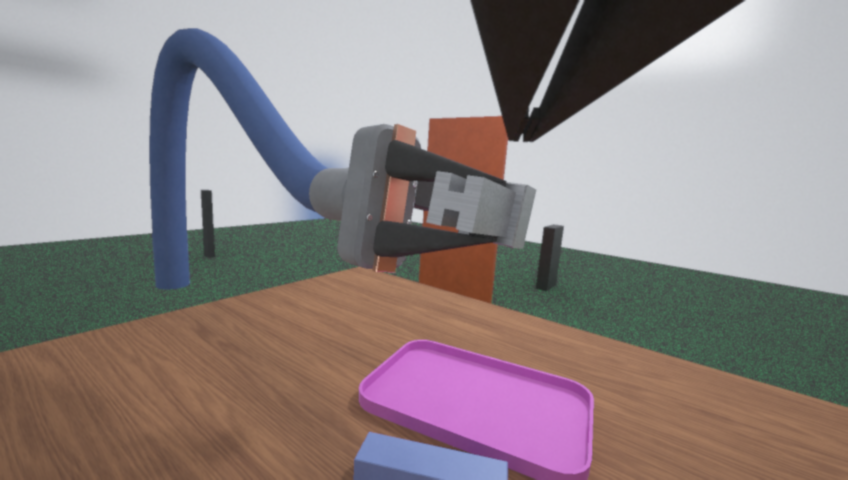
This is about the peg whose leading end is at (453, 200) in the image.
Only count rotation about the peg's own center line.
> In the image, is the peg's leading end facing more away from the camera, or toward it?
Toward
